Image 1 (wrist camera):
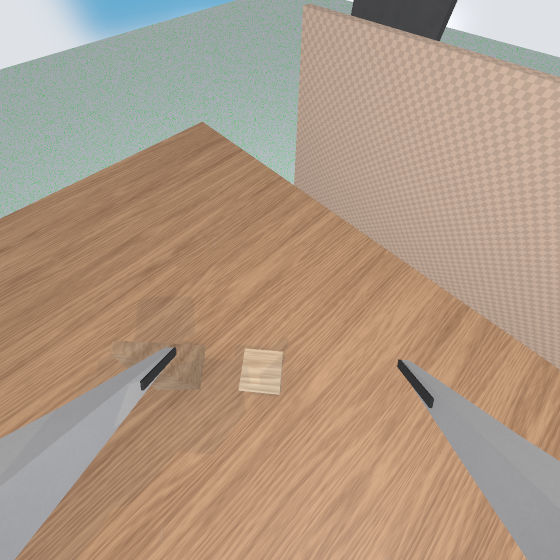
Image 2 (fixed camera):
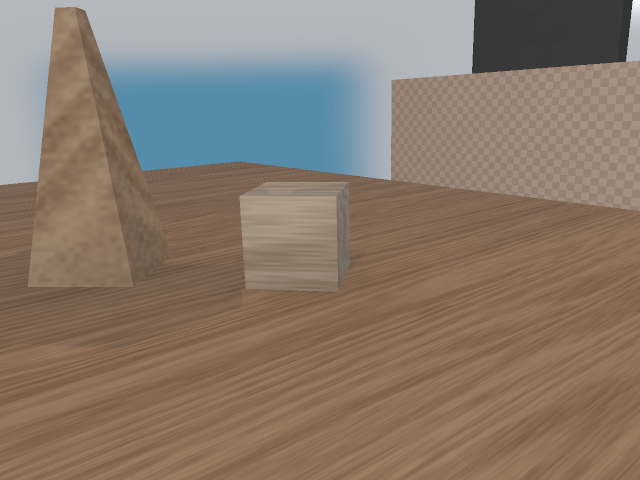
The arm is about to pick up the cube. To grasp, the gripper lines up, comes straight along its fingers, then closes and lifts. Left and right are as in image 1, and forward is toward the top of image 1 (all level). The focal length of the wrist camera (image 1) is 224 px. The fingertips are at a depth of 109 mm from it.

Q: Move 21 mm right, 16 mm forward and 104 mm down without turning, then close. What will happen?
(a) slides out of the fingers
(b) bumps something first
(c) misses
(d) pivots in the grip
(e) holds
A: b

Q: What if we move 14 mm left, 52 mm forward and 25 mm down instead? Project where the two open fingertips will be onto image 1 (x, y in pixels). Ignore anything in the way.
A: (188, 280) and (342, 286)

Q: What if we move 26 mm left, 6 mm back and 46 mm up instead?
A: (20, 344) and (383, 364)
